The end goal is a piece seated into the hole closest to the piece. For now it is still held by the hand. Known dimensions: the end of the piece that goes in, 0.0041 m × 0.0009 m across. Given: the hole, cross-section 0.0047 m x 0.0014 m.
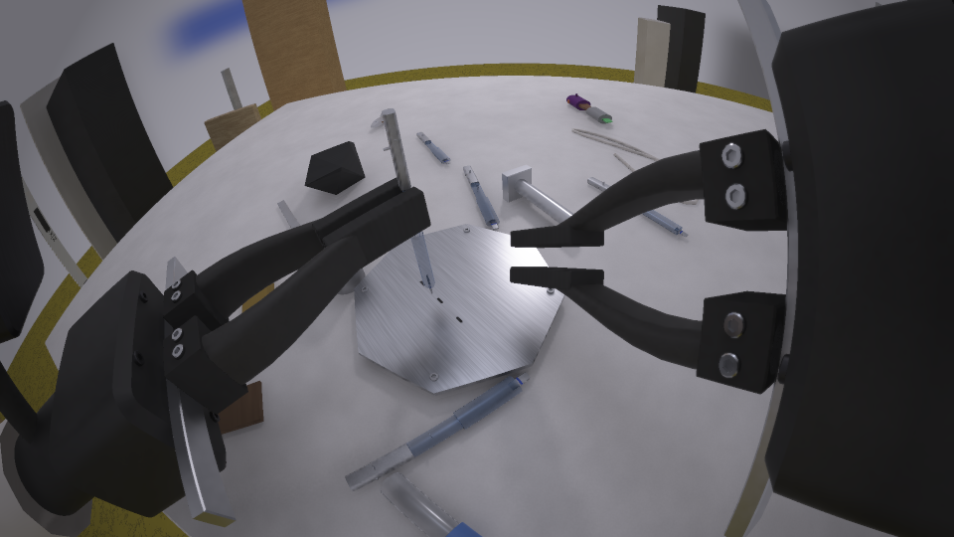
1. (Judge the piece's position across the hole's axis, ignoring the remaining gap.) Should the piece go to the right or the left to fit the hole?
It should go to the right.
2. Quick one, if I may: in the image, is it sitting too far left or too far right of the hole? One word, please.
left
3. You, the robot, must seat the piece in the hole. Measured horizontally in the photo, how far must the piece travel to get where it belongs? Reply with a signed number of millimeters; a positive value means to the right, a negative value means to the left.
+3.1 mm
